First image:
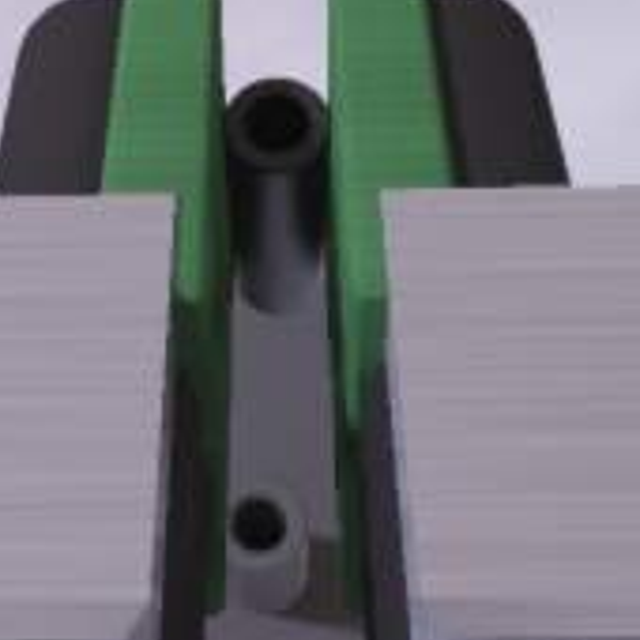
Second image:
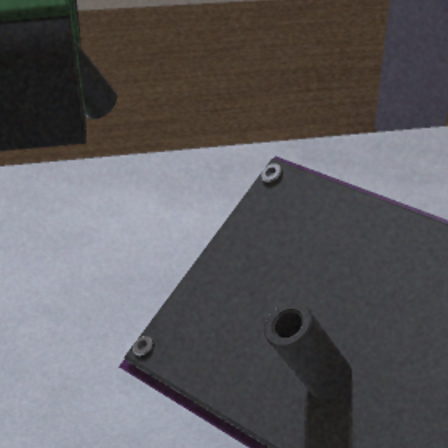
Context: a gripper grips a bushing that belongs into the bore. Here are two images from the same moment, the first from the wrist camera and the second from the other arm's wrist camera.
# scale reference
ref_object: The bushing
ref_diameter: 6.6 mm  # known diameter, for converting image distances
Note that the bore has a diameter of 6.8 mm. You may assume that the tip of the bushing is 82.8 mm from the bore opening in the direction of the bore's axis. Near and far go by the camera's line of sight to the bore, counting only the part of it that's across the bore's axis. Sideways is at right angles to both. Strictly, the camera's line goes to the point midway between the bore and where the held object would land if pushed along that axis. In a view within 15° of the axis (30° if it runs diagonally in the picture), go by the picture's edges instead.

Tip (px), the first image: (278, 273)
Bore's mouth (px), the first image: (260, 523)
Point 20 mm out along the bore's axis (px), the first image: (257, 481)
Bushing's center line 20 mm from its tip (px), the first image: (277, 150)
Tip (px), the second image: (101, 104)
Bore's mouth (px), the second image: (287, 323)
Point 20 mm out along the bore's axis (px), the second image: (252, 278)
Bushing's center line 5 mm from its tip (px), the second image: (85, 85)
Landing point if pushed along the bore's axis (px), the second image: (284, 334)
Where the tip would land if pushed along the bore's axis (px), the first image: (282, 531)

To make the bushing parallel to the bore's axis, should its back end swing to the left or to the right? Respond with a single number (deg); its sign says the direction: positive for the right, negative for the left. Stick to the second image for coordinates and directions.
0

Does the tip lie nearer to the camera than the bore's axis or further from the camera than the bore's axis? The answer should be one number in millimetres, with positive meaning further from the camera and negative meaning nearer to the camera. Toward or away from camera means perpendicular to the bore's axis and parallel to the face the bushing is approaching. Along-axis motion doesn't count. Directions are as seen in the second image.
-2
